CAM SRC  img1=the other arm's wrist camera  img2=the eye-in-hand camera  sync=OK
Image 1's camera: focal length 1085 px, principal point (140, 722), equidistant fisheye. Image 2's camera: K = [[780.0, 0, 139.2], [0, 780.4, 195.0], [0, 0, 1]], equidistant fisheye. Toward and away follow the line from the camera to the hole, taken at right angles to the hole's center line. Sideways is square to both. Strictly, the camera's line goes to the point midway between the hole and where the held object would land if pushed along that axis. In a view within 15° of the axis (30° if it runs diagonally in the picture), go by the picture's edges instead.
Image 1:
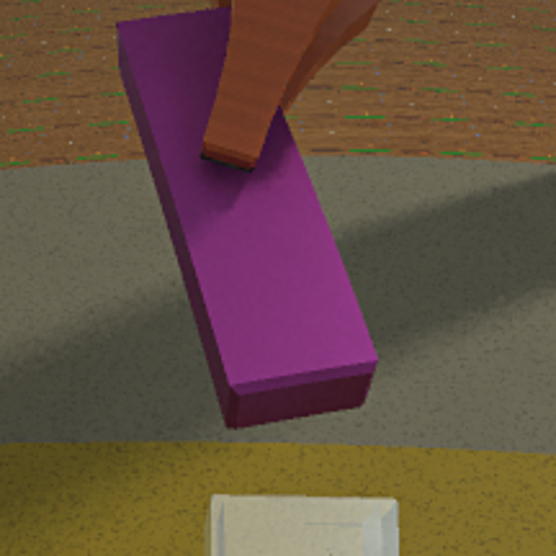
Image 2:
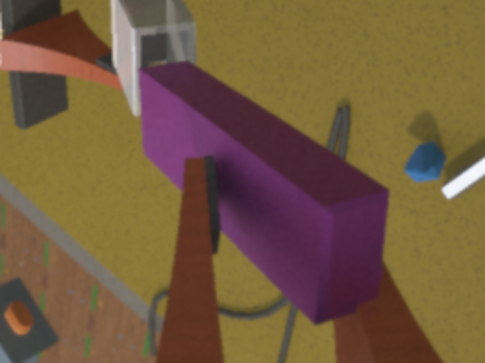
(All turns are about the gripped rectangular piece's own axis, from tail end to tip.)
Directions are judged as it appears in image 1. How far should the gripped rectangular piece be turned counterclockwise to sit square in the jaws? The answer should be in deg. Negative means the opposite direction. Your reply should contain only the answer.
2.0
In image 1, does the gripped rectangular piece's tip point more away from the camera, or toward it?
Toward
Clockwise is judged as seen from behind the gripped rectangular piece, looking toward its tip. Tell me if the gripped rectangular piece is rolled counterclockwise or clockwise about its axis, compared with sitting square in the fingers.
Counterclockwise
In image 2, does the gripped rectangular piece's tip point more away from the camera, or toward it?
Away
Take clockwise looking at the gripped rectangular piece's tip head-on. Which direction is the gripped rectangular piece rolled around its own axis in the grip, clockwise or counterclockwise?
Clockwise
